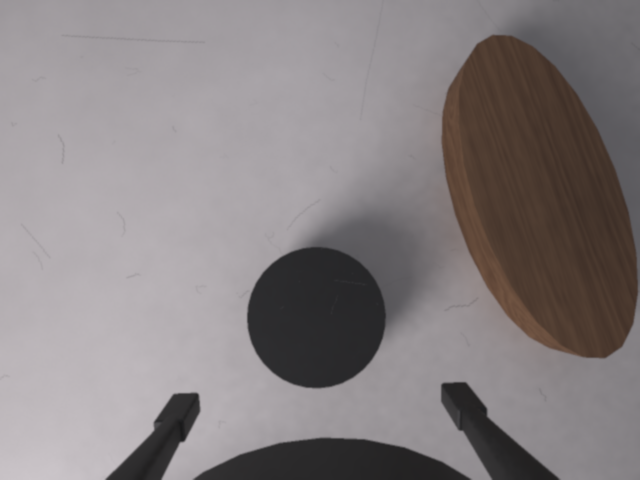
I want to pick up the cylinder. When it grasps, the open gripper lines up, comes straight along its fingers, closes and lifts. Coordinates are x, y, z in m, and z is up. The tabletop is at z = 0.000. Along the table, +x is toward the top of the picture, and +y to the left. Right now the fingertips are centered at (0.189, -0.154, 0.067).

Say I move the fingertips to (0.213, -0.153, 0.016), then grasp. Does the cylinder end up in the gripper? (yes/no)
yes

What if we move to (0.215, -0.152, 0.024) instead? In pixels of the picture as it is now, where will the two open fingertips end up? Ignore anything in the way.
(227, 315) and (401, 309)

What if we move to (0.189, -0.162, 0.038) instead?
(241, 379) and (434, 371)
